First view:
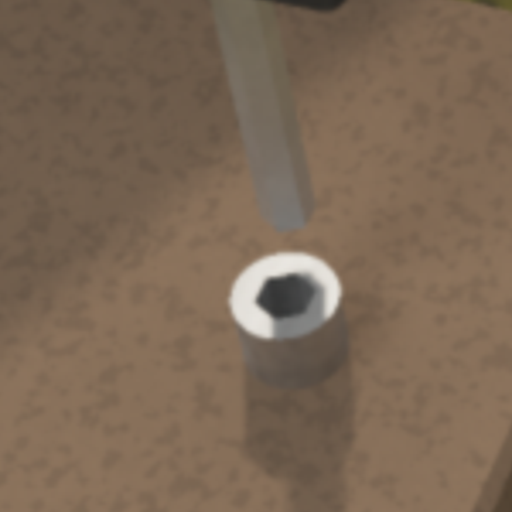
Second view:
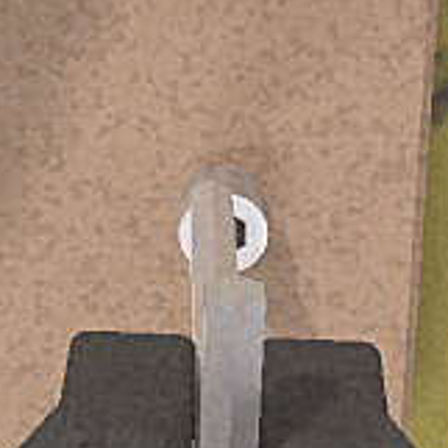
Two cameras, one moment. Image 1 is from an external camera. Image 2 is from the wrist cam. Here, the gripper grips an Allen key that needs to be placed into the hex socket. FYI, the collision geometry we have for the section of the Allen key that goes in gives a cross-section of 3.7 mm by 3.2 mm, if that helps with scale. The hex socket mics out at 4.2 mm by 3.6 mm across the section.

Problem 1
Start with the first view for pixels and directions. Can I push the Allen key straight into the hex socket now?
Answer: No. Shift the Allen key 1.4 mm left and 4.4 mm toward the camera. Then slide it straight in.
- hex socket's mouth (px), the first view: [285, 295]
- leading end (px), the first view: [289, 213]
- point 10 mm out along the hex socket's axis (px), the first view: [263, 197]
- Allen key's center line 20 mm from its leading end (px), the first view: [242, 7]
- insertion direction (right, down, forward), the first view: [0.07, 0.59, 0.81]
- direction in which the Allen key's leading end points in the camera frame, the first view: [0.07, 0.58, 0.81]
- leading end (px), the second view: [211, 199]
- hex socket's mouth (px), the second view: [223, 234]
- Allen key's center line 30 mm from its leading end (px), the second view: [219, 403]
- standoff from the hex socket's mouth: 2.9 mm
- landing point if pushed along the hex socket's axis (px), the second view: [210, 183]
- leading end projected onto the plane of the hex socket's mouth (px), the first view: [295, 241]
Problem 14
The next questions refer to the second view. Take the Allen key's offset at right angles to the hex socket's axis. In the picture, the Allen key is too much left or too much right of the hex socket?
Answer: Too much left
